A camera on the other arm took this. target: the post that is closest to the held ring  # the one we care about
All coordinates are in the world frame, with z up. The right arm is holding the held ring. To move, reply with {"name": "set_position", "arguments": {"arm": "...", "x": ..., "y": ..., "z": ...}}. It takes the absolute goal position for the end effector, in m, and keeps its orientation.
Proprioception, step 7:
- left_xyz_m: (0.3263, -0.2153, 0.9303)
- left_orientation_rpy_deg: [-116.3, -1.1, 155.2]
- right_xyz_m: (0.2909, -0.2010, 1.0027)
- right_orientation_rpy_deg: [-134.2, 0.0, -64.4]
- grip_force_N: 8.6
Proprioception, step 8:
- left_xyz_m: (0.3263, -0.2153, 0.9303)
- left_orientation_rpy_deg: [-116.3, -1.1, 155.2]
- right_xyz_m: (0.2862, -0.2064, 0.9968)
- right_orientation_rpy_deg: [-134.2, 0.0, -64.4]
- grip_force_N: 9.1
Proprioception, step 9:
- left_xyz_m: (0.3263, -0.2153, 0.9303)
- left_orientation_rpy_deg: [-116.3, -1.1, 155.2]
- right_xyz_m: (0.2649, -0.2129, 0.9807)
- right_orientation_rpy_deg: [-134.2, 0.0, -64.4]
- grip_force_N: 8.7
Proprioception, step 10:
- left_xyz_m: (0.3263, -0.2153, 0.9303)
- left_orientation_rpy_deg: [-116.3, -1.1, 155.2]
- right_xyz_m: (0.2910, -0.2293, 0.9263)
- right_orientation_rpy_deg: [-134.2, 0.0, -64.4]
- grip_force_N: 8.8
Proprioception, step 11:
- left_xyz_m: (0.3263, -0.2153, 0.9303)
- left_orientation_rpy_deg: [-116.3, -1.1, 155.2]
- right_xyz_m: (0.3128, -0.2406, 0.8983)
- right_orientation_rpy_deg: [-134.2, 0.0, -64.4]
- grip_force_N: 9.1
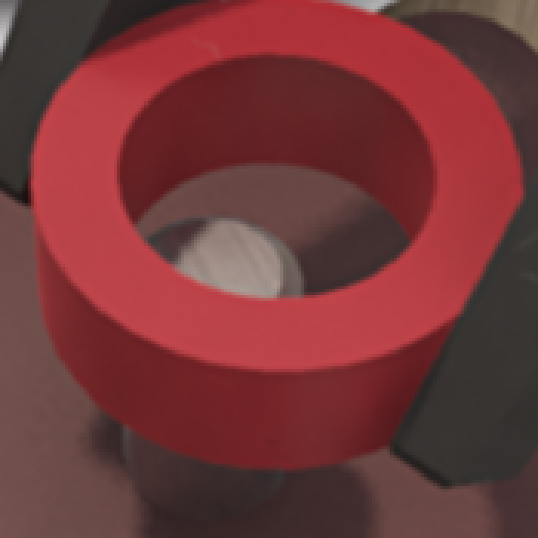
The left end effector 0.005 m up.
{"name": "set_position", "arguments": {"arm": "left", "x": 0.3263, "y": -0.2153, "z": 0.9353}}
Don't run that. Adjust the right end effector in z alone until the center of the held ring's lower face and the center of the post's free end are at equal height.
{"name": "set_position", "arguments": {"arm": "right", "x": 0.3128, "y": -0.2406, "z": 0.8981}}
